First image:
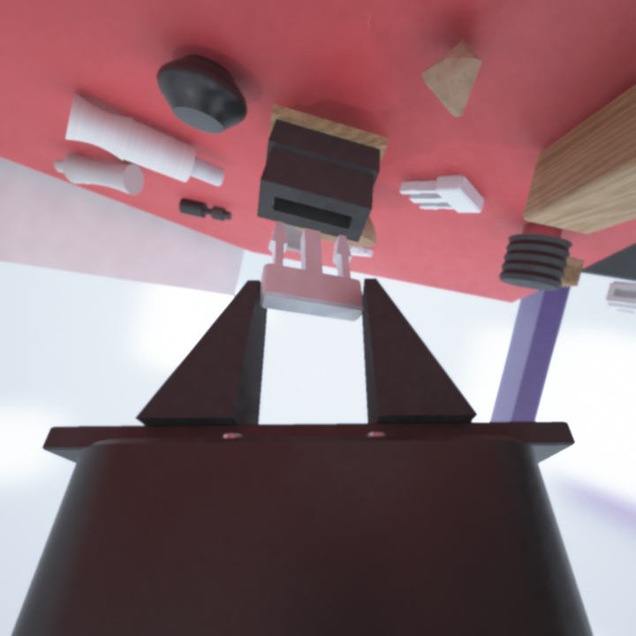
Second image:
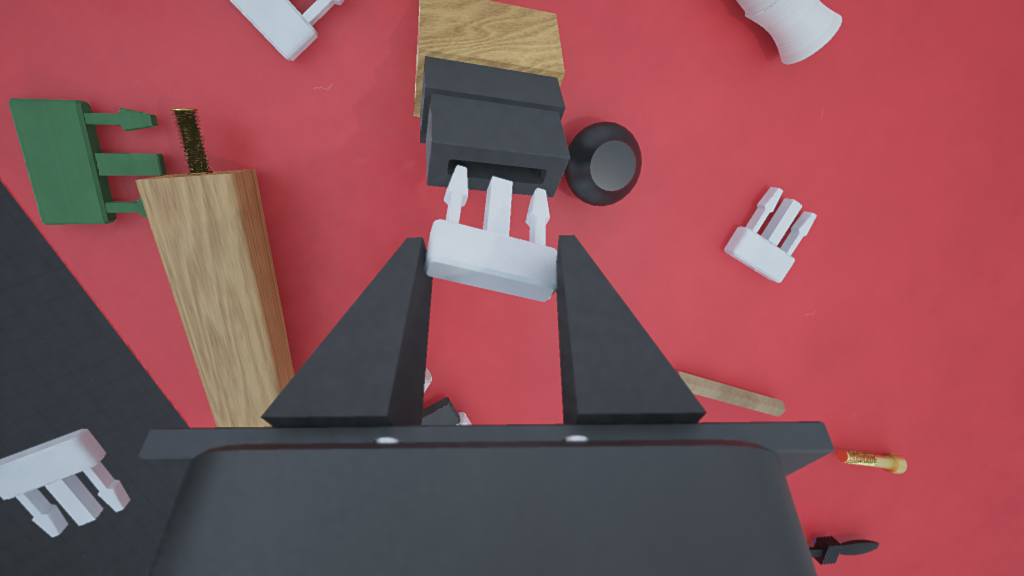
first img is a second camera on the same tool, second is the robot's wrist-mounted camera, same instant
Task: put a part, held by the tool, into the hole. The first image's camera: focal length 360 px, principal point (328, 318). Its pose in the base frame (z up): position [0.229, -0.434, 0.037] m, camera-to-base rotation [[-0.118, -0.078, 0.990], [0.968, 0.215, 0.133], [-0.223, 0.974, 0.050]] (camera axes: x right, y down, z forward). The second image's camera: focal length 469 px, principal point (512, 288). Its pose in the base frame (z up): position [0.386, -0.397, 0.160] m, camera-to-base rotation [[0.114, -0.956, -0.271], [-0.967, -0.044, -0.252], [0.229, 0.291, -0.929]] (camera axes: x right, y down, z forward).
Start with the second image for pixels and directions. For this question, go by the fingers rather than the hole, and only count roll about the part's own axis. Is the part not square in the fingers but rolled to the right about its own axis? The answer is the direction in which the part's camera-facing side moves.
yes
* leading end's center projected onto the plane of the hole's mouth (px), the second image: (497, 164)
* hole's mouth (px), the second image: (497, 172)
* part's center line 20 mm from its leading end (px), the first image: (311, 271)
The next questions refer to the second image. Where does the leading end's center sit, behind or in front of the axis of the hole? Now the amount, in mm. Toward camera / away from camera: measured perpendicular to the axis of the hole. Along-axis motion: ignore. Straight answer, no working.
3 mm in front
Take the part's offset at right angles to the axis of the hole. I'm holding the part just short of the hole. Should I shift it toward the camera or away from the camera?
I should shift it away from the camera.
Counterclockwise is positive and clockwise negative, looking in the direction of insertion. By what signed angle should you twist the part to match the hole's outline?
+5.1°
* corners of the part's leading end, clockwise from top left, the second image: (456, 164), (546, 190), (539, 203), (452, 179)
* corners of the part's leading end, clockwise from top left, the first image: (276, 220), (346, 236), (341, 246), (273, 232)
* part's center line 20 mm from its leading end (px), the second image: (495, 232)
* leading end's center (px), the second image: (499, 184)
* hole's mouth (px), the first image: (312, 213)
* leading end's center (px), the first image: (310, 234)
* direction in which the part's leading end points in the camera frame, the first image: [-0.05, -0.82, 0.57]
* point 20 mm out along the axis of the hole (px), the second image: (503, 217)
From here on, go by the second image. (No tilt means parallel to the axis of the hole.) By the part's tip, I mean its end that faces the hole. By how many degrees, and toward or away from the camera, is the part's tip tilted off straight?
1.6 degrees, away from the camera.
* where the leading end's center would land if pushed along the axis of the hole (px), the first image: (313, 219)
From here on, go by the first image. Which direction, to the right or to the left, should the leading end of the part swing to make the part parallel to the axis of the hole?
right
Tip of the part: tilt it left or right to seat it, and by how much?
Right by 8.8°
